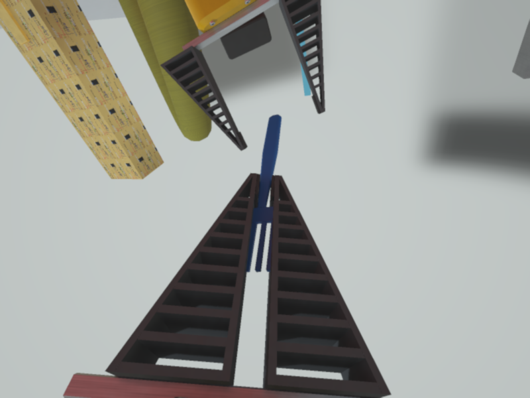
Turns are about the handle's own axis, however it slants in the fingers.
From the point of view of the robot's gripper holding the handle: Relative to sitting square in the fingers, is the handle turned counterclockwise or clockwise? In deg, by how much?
Counterclockwise, 18 deg

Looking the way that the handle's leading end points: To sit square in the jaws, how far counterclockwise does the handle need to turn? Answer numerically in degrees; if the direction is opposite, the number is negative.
-18

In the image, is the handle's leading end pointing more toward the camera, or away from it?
Away

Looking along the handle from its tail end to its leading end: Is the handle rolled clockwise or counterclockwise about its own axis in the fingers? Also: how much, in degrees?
Counterclockwise, 18 deg
